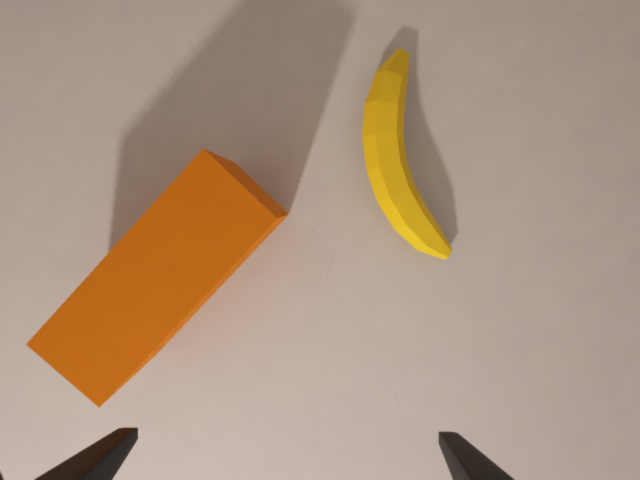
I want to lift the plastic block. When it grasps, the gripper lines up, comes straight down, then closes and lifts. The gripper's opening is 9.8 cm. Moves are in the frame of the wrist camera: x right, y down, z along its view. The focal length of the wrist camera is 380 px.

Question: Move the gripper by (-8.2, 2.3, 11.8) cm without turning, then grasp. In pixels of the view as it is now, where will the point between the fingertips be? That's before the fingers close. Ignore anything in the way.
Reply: (175, 376)

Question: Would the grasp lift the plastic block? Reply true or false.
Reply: false

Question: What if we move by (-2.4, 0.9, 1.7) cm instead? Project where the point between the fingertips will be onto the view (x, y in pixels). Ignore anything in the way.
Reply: (225, 436)

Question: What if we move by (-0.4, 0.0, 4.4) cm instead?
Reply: (287, 383)

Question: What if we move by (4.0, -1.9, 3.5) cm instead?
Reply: (390, 347)

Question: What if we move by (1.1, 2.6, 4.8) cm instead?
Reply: (320, 436)

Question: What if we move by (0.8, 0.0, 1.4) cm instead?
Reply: (314, 415)

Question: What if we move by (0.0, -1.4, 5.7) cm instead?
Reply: (298, 343)
